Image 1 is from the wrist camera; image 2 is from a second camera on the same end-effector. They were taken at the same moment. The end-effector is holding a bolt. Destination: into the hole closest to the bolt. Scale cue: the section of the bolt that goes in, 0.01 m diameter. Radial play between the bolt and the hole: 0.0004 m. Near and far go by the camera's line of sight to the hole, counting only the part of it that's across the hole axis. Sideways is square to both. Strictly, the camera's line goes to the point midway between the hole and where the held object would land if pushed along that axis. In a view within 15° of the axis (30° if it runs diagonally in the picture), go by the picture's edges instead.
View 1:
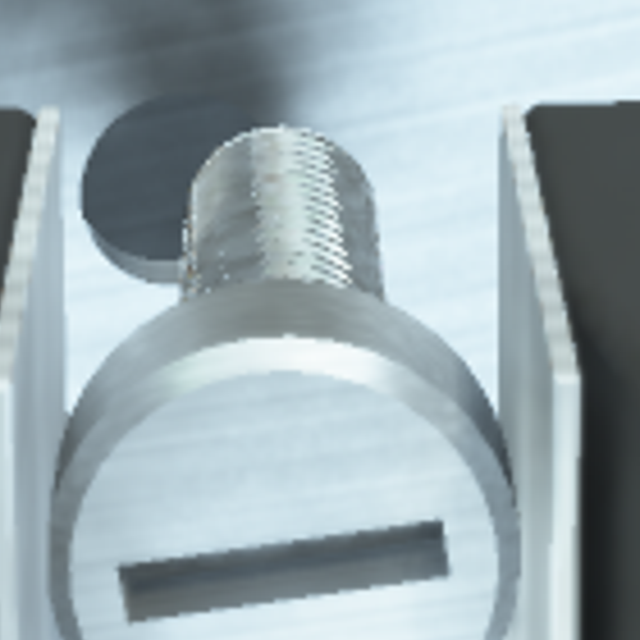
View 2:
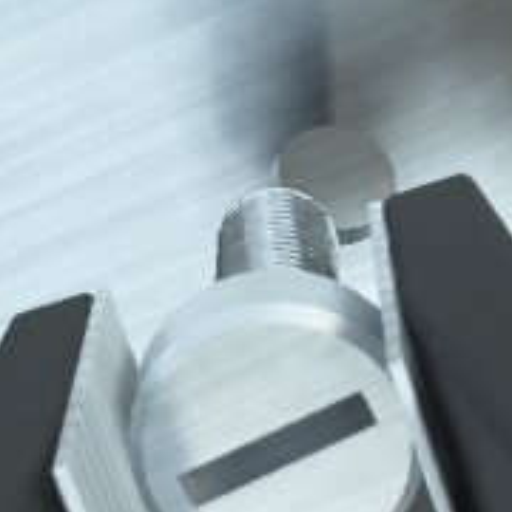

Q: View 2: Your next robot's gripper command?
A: Swing the bolt's tail end 7 degrees left and 7 degrees farther from the camera, pivoting on its tip. Shift the bolt 2.3 mm right and 3.4 mm closer to the camera. Then slide it straight in.
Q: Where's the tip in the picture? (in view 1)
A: (280, 215)
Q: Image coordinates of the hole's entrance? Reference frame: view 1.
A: (180, 190)
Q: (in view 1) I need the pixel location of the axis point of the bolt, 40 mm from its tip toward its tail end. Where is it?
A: (283, 544)
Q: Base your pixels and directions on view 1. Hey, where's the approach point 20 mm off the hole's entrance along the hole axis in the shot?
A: (242, 321)
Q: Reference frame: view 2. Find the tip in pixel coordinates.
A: (278, 243)
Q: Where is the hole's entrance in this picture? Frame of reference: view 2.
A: (333, 186)
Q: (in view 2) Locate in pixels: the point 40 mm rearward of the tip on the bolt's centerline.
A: (277, 434)
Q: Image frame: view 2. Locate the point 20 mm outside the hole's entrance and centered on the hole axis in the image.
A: (297, 274)
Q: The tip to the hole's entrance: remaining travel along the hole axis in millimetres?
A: 8.1 mm
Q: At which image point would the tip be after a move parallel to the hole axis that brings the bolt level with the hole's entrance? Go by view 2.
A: (293, 209)
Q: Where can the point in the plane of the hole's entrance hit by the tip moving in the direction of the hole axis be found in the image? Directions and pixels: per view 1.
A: (254, 166)
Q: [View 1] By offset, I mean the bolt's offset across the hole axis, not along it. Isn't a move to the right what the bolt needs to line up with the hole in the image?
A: No
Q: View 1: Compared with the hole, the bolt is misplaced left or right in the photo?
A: Right
